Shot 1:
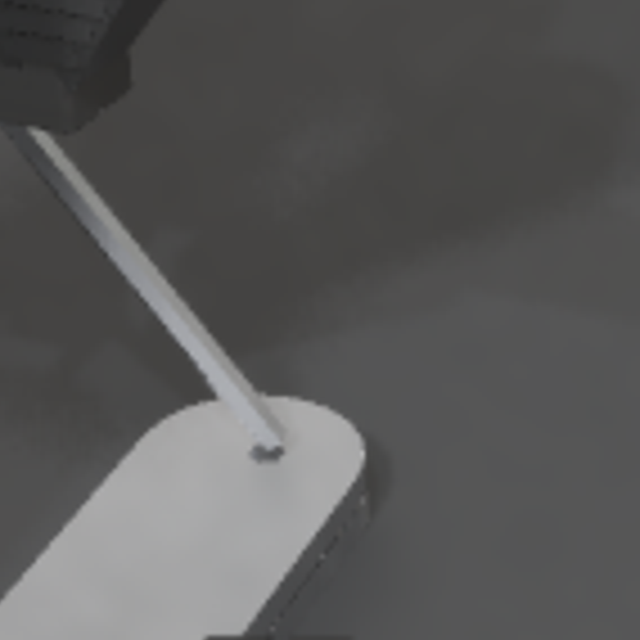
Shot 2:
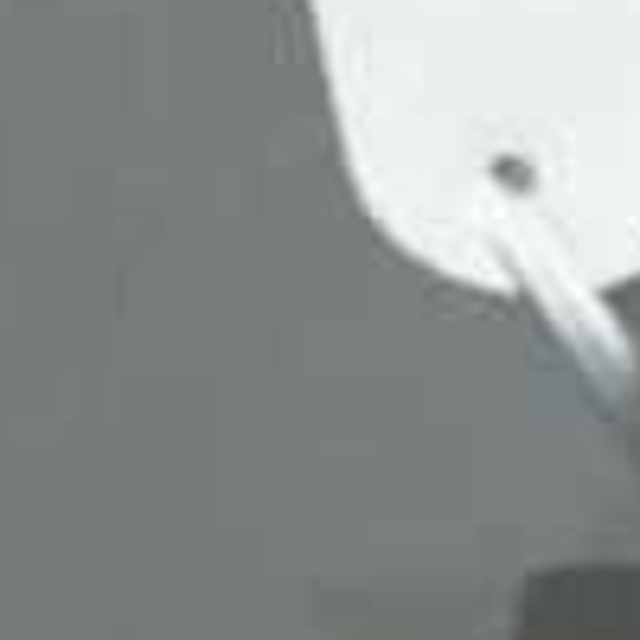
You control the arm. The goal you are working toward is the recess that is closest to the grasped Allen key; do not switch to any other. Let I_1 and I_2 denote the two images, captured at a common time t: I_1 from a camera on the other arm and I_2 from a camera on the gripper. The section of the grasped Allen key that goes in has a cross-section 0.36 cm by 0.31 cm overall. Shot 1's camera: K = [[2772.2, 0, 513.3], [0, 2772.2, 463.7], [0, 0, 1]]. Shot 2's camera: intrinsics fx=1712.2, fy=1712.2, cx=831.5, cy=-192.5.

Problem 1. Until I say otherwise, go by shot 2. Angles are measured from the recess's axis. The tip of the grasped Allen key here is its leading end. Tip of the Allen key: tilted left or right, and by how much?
Left by 21°
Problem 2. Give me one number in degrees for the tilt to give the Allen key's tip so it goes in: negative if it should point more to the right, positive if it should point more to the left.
-21°
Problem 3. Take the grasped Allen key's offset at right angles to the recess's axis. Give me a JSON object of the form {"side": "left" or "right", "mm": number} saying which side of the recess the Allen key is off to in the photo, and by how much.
{"side": "left", "mm": 1}
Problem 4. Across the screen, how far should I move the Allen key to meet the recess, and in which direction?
1 mm to the right
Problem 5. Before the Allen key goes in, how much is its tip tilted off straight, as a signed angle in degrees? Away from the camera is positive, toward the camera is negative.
+22°
